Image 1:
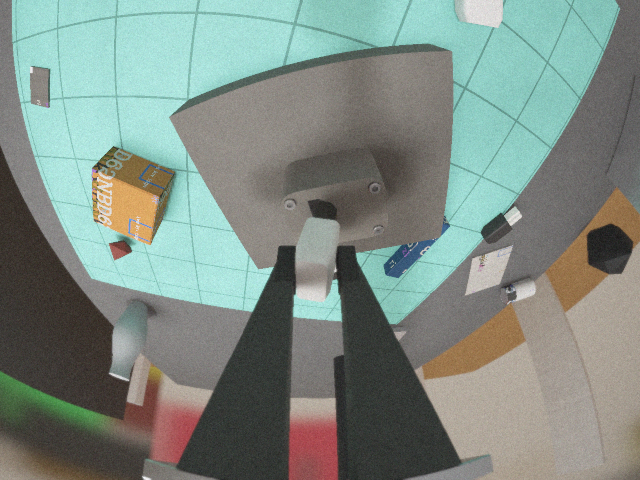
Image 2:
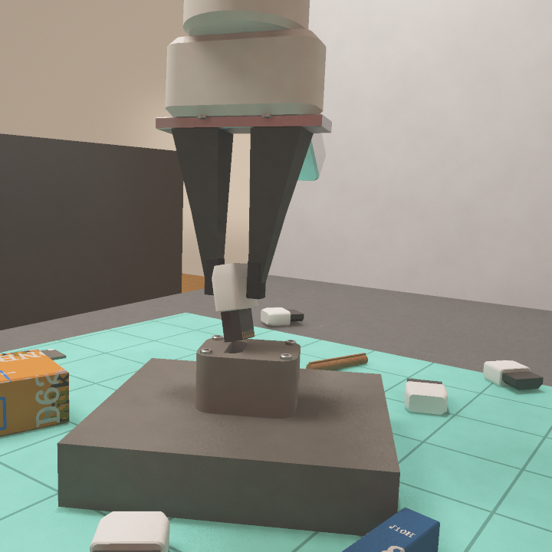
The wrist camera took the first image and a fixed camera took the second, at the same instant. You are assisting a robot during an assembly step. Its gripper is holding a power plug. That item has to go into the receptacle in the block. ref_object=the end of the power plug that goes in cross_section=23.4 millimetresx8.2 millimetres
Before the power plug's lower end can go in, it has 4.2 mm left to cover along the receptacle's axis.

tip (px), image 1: (327, 222)
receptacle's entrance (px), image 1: (322, 217)
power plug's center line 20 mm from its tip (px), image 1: (320, 250)
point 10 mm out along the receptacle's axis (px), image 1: (323, 232)
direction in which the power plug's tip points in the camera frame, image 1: [0.20, -0.63, 0.75]
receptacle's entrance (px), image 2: (236, 347)
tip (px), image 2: (241, 339)
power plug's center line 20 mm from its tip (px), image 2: (236, 300)
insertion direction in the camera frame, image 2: [-0.04, 0.99, 0.15]
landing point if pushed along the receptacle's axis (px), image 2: (241, 347)
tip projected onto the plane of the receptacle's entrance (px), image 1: (327, 216)
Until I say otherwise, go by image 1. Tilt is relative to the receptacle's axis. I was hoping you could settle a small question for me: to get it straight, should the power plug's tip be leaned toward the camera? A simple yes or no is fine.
Yes
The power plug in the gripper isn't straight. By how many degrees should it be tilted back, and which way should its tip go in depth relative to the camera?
8°, tip toward the camera
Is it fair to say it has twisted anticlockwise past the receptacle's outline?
No
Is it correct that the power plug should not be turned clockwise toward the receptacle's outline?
Yes
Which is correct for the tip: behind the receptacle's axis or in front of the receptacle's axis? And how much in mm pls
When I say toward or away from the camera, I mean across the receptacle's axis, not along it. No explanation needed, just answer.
in front, 0.7 mm
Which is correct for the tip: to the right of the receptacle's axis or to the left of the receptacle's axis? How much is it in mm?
right, 2.2 mm
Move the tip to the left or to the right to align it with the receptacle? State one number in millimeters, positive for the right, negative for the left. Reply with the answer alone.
-2.2
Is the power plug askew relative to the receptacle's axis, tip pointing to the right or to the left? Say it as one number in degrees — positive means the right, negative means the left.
12
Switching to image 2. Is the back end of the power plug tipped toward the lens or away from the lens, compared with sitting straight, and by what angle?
Away from the lens, 12°
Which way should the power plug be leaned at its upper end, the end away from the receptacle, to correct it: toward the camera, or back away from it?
Toward the camera
